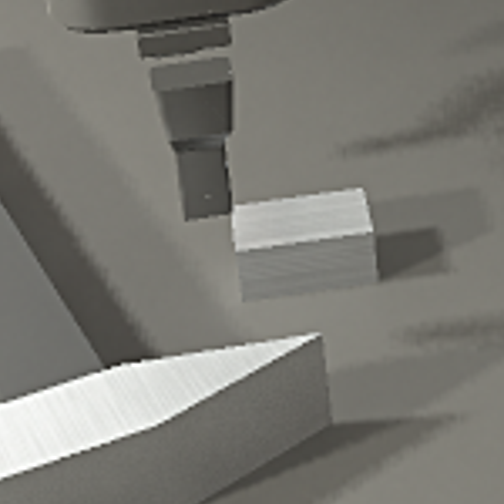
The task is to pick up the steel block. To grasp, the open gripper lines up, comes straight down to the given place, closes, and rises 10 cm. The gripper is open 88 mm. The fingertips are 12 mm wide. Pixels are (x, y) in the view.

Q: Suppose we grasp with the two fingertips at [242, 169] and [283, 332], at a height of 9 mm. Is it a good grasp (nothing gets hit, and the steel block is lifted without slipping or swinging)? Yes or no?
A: Yes
